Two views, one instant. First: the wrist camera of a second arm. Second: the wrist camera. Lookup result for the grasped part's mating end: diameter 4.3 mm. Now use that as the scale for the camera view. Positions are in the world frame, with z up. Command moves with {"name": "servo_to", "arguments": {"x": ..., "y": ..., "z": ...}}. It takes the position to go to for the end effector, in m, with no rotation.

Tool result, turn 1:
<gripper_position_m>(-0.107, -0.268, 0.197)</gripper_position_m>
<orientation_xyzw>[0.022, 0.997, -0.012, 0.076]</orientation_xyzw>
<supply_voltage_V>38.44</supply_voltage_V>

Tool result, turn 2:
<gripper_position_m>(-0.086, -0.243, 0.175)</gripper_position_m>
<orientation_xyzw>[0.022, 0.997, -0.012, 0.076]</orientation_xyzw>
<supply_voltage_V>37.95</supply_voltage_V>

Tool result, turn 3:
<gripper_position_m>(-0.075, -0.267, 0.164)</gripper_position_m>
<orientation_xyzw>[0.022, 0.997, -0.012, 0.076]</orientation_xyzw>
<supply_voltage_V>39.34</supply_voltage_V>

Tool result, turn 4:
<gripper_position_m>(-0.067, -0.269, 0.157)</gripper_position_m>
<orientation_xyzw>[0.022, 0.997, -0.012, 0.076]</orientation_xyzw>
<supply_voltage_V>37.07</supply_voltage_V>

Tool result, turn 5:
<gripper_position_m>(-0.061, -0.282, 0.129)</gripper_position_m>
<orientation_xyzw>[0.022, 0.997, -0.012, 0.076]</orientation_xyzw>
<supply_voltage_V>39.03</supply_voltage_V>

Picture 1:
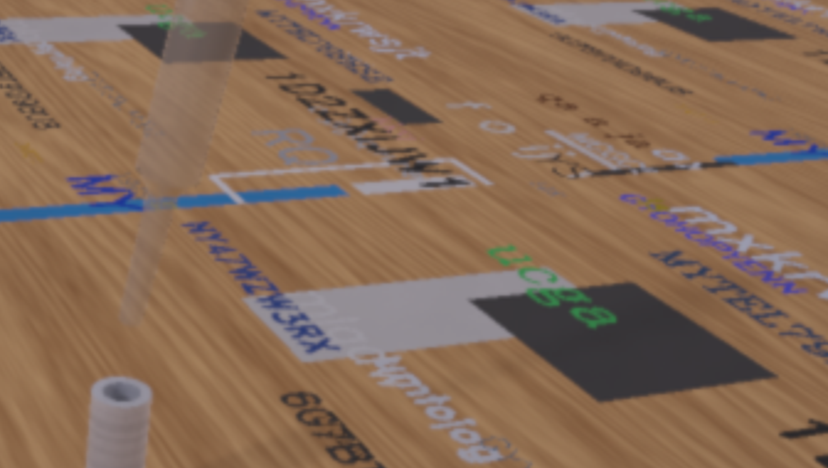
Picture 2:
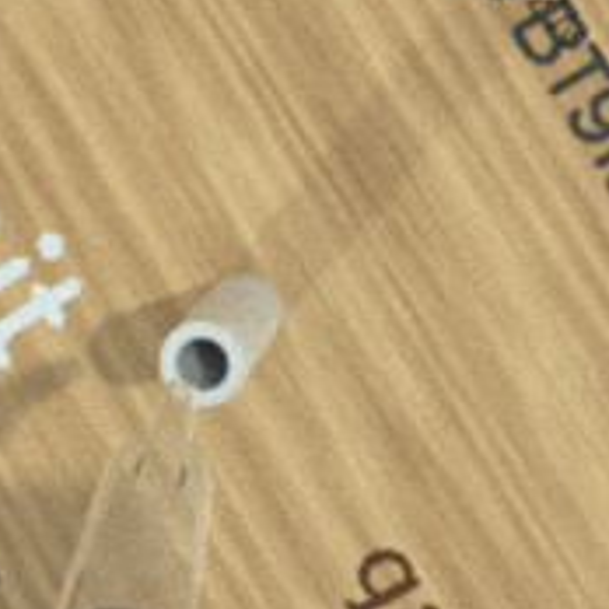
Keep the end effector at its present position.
{"name": "servo_to", "arguments": {"x": -0.061, "y": -0.282, "z": 0.129}}
